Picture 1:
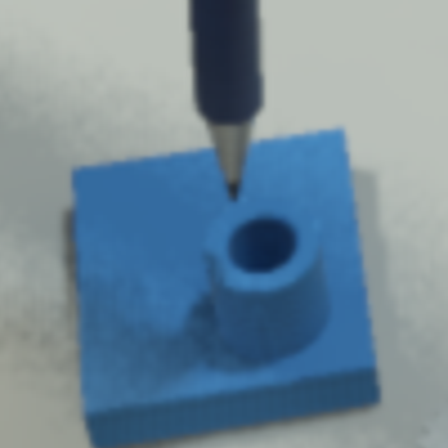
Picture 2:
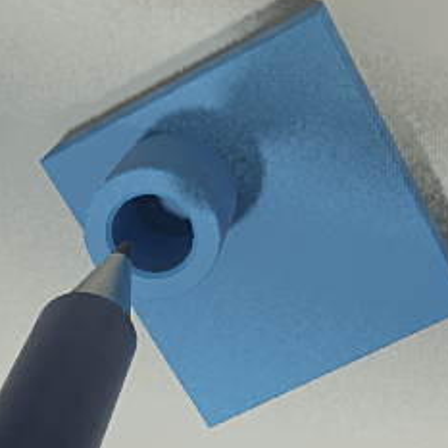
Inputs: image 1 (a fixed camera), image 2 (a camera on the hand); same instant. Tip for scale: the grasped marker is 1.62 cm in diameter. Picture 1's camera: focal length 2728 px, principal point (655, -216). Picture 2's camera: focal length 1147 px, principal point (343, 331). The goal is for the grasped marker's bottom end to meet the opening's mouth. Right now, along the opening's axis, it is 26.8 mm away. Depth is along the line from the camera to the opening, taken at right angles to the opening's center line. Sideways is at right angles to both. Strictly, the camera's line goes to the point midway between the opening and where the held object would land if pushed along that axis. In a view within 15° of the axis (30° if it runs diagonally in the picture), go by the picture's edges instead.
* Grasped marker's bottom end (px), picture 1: (234, 198)
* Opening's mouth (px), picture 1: (261, 242)
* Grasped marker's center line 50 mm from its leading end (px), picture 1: (226, 43)
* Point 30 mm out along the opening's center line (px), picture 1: (247, 168)
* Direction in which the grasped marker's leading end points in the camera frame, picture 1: [-0.06, 0.80, 0.59]
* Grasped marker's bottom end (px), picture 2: (127, 244)
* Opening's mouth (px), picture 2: (151, 235)
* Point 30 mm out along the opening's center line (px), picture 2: (122, 287)
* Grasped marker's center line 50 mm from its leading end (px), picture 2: (57, 402)
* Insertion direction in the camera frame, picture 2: [0.02, -0.39, 0.92]
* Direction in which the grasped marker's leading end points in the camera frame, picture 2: [0.04, -0.53, 0.85]
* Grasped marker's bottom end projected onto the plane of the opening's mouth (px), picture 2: (153, 202)
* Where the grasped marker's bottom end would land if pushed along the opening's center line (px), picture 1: (246, 265)
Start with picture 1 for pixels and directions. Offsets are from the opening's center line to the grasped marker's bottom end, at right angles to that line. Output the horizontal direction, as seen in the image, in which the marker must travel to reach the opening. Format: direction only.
right
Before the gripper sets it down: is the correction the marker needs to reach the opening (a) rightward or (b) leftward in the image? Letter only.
a
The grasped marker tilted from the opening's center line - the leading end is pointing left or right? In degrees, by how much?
Left, 5.5°
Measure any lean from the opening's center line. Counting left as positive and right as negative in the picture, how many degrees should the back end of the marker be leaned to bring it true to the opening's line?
5.5°
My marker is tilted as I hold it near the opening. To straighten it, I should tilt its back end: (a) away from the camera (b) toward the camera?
b
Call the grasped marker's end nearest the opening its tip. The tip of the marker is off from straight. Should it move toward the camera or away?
away
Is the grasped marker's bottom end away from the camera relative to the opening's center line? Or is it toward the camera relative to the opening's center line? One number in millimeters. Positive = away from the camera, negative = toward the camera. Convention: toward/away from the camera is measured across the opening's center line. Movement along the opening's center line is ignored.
-5.8
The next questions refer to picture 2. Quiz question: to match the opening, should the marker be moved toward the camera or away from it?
Away from it
